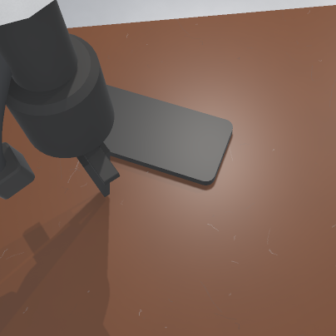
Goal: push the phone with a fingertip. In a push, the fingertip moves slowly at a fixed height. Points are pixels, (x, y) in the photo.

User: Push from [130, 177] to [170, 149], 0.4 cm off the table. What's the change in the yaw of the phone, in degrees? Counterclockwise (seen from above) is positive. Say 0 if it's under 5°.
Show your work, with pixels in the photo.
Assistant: In the photo, it goes mostly right.
The center of mass is at [152, 132].
The push's line passes below the center of mass.
Pushing right, below the center of mass, turns it counterclockwise.
Answer: 22
